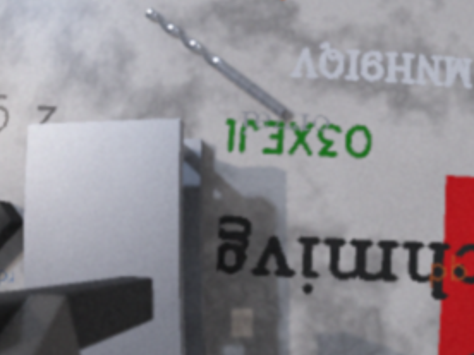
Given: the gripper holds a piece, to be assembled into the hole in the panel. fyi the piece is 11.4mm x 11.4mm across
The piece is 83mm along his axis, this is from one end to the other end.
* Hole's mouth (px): (134, 296)
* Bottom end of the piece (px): (132, 299)
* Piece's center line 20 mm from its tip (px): (105, 306)
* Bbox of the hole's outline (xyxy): [116, 276, 153, 316]
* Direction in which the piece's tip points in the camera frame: [-0.02, 0.12, 0.99]
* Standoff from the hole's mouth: 26.5 mm
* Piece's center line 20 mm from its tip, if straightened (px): (105, 306)
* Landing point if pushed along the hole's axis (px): (159, 291)

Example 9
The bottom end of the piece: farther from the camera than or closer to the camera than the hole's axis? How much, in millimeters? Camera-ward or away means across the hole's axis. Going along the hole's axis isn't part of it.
8.2 mm closer

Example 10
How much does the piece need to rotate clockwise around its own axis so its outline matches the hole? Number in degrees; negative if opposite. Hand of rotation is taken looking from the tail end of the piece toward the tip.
0
